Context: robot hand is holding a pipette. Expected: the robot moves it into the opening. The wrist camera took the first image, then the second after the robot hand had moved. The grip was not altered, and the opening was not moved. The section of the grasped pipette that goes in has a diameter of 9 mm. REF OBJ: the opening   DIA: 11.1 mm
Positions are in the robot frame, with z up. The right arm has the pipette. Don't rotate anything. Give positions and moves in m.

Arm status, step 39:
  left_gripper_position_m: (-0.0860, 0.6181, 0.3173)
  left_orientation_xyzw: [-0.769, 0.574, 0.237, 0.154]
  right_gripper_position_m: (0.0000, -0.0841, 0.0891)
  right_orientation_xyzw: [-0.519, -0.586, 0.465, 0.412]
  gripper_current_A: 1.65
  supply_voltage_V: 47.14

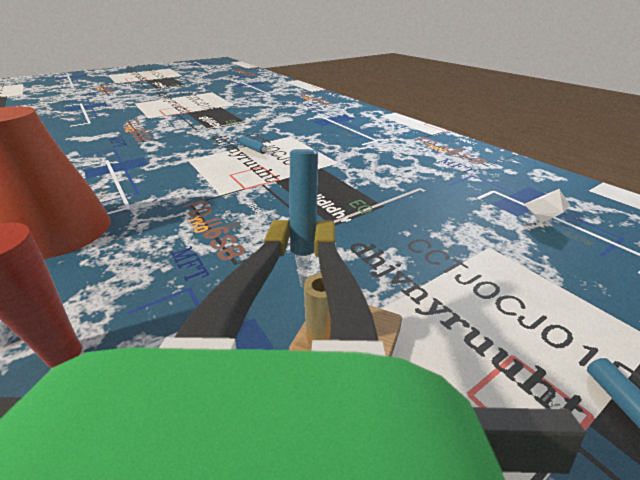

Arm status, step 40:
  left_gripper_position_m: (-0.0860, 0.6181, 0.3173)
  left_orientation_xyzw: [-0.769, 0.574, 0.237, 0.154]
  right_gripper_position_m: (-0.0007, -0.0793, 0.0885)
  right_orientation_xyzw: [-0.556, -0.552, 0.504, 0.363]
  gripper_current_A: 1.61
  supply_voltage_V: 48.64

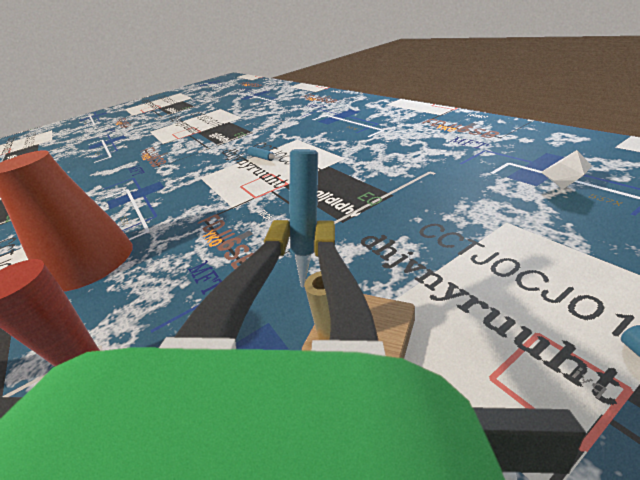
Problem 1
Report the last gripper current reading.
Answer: 1.61 A
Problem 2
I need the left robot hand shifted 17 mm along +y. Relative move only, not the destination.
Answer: (0.0000, 0.0170, 0.0000)
